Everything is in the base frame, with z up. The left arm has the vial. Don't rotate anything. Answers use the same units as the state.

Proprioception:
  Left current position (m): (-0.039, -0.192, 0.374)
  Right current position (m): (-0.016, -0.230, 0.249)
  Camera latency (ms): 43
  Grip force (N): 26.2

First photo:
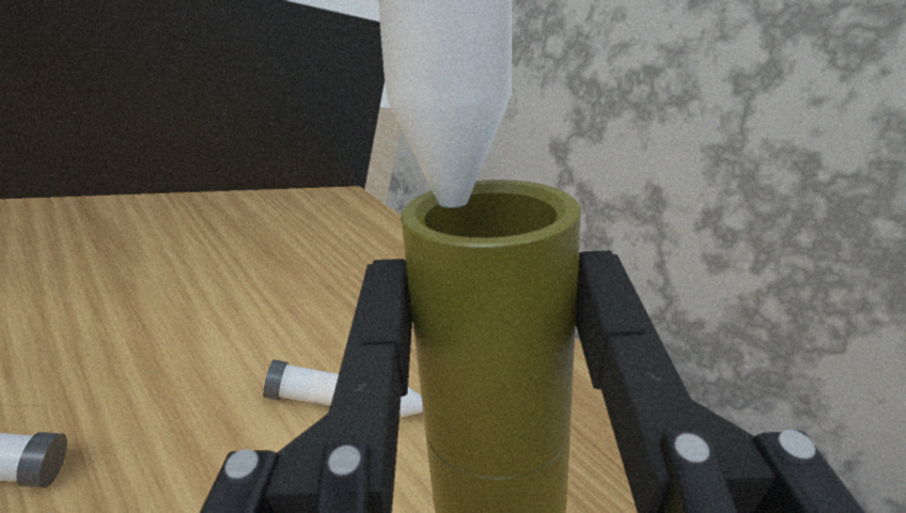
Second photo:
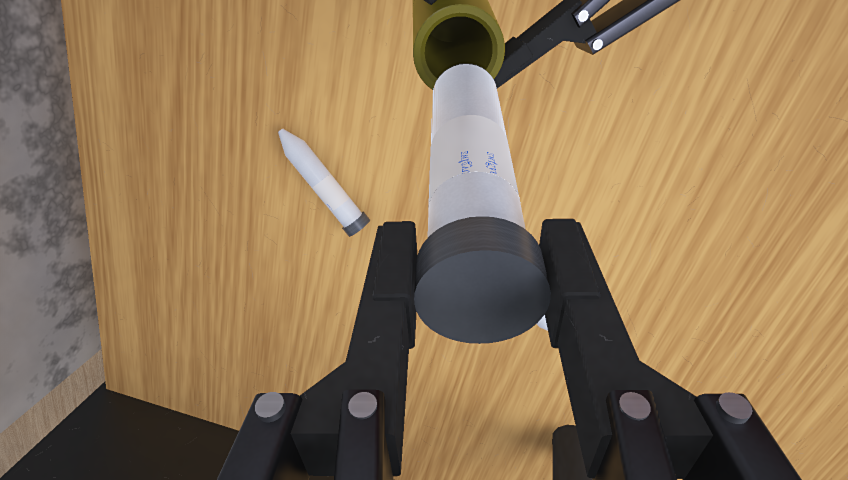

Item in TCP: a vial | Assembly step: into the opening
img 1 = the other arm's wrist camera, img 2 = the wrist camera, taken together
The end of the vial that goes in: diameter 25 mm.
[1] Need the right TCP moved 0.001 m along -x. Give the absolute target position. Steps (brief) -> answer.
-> Now at (-0.016, -0.230, 0.249)
Move by (-0.001, 0.000, 0.000)
x: -0.016 - 0.001 = -0.017
y: -0.230 + 0.000 = -0.230
z: 0.249 + 0.000 = 0.249
Final answer: (-0.017, -0.230, 0.249)
